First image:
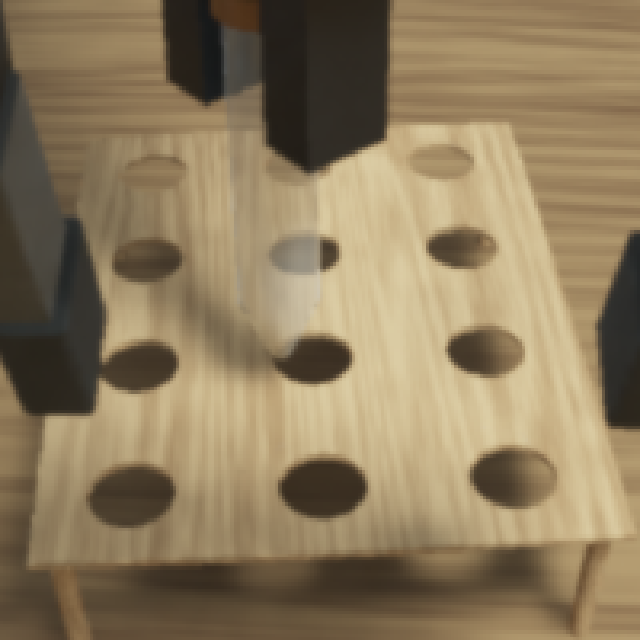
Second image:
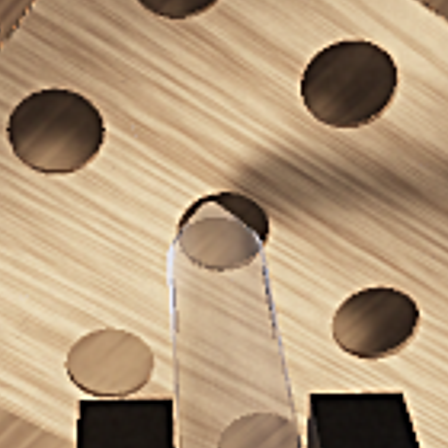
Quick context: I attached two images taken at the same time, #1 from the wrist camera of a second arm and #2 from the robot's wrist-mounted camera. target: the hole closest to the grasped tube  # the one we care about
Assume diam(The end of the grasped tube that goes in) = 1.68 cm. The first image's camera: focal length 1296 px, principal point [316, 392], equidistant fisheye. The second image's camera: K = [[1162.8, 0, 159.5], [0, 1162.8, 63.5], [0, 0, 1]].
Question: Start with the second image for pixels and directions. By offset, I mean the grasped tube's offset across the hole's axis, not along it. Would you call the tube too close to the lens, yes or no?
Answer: Yes
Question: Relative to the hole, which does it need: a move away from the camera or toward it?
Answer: away
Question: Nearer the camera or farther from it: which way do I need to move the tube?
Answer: Farther from it.
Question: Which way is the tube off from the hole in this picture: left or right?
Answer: left
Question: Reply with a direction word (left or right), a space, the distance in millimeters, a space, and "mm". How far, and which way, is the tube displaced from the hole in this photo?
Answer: left 2.0 mm
